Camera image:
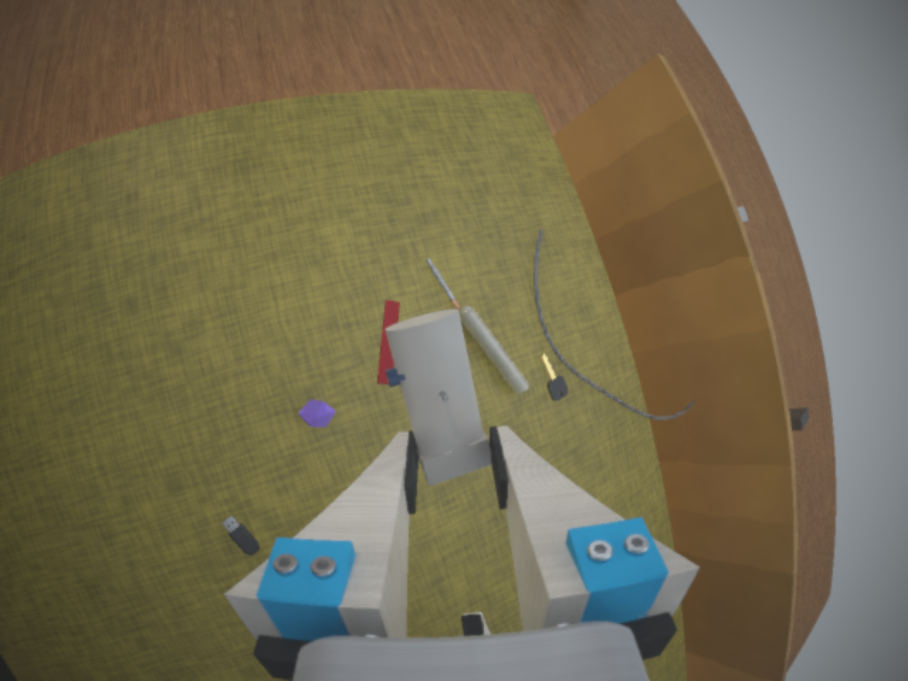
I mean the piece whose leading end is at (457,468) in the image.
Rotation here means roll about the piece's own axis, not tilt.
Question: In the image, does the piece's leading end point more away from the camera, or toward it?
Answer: Away

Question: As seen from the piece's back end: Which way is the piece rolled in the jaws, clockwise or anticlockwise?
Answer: Anticlockwise

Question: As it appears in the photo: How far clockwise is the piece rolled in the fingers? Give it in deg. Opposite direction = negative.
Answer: -15

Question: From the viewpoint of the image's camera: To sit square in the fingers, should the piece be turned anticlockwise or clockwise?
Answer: Clockwise
